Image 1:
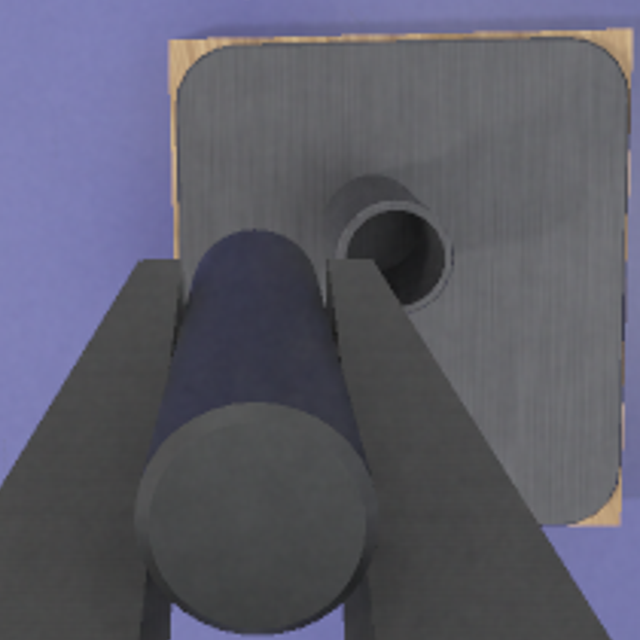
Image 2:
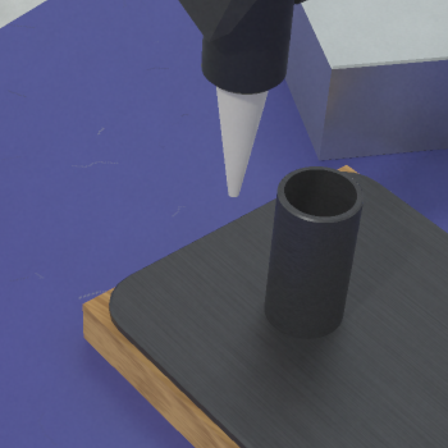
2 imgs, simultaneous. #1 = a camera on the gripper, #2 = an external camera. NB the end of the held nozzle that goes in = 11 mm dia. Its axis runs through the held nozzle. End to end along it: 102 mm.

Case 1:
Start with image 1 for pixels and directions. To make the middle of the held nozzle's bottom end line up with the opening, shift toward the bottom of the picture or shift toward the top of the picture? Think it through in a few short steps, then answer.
Tip at (254, 248), opening at (395, 258)
Gap along the axis ≈ 8.7 mm
Pushed straight in, it lands at (254, 239)
Its miss has a component of 18.7 px toward the top of the picture
Scale that way ≈ 6.13 px/mm
Offset = 18.7 / 6.13 = 3.1 mm
Answer: Down
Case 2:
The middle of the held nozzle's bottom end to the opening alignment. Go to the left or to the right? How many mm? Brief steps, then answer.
Tip at (254, 248), opening at (395, 258)
Gap along the axis ≈ 8.7 mm
Pushed straight in, it lands at (254, 239)
Its miss has a component of 140.9 px to the left
Scale that way ≈ 6.24 px/mm
Offset = 140.9 / 6.24 = 22.6 mm
Answer: Right, 22.6 mm
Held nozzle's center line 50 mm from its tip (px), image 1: (255, 329)
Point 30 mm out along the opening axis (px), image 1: (422, 300)
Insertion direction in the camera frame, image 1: [0.03, -0.13, 0.99]
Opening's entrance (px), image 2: (320, 192)
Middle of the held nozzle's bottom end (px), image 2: (233, 193)
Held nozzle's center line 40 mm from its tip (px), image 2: (247, 27)
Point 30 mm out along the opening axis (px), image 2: (337, 78)
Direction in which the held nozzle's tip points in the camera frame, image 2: [-0.04, 0.71, 0.71]
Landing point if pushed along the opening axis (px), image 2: (231, 225)
